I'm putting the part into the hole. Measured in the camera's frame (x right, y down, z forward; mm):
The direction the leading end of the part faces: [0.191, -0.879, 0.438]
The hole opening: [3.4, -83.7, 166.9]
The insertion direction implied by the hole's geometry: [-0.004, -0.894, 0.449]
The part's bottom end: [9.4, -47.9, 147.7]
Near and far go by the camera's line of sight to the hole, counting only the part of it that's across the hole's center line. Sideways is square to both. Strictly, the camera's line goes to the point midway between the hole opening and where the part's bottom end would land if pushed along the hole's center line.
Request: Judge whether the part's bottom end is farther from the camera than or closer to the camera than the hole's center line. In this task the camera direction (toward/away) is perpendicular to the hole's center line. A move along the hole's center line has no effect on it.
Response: closer
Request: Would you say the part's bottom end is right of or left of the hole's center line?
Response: right
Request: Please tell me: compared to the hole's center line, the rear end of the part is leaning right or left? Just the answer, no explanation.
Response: left
